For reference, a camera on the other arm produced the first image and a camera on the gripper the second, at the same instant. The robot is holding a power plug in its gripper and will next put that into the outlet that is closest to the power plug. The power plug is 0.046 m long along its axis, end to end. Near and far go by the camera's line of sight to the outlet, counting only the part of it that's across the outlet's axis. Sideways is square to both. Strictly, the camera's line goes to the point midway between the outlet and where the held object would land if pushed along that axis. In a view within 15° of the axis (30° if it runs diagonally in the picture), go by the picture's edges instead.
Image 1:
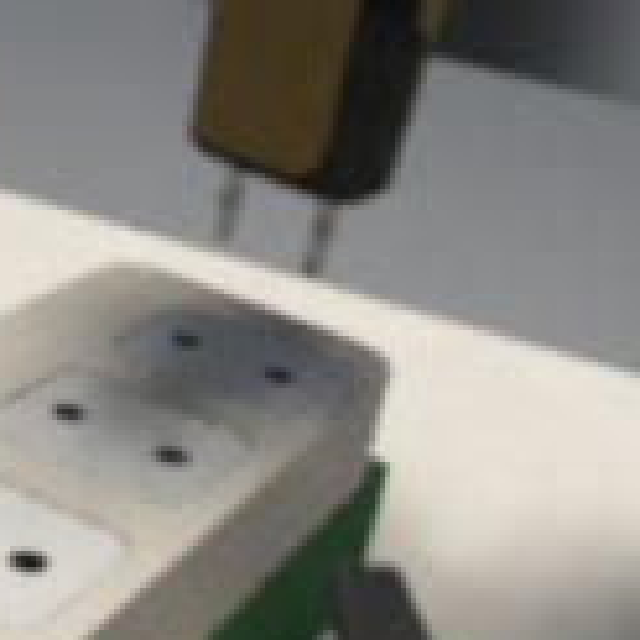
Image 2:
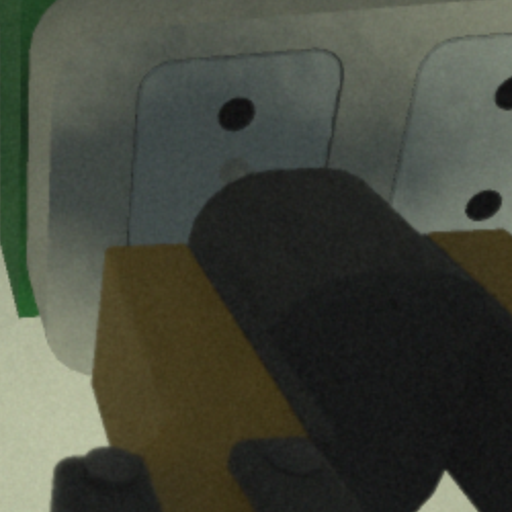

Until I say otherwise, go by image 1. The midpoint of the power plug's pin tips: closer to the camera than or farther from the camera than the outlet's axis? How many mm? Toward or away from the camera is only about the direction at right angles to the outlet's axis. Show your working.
Image 1: leading end at (266, 255), outlet at (232, 358)
Image 2: leading end at (223, 231), outlet at (229, 171)
Let g be the gap along the axis, d the offset away from image 1's camera, and s the offset to the right in image 1
s ≈ 2.1 mm
In image 1 it looks 19.2 mm out along the axis: 0.92 g + 0.4 d = 19.2
In image 2 it looks -5.2 mm across the axis (right is positive): -0.97 d + 0.23 s = -5.2
Solving: g = 18.3 mm, d = 5.9 mm
Answer: 5.9 mm farther
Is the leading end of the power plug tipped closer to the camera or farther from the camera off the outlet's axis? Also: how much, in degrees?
2° farther
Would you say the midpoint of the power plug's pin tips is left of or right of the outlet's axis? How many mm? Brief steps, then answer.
Leading end at (266, 255), outlet at (232, 358)
Gap along the axis ≈ 18.4 mm
Pushed straight in, it lands at (246, 348)
Its miss has a component of 11.8 px right
Scale that way ≈ 5.51 px/mm
Offset = 11.8 / 5.51 = 2.1 mm
Answer: 2.1 mm right
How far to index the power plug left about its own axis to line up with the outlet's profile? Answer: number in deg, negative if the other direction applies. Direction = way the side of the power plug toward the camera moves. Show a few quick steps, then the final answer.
Across its leading end, its midline runs from (212, 232) to (323, 278)
Matched to the outlet, that would run from (210, 233) to (324, 278)
So it's rolled about 3° left
Answer: -3
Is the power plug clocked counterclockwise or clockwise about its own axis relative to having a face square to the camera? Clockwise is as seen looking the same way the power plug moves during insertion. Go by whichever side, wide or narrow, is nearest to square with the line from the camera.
Clockwise
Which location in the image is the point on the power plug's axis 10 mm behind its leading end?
(279, 203)
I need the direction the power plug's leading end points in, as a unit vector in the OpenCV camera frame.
[-0.20, 0.89, 0.40]
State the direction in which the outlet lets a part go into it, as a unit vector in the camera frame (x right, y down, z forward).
[-0.19, 0.91, 0.36]
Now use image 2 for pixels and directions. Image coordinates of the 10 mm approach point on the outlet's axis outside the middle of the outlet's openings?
(249, 200)
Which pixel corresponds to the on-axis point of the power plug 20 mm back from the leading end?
(274, 302)
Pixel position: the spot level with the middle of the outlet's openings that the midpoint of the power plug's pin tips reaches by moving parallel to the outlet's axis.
(188, 175)
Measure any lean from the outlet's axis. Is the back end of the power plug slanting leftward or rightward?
It slants rightward.
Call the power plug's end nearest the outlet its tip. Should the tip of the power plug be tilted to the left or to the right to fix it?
The tip should be tilted to the right.
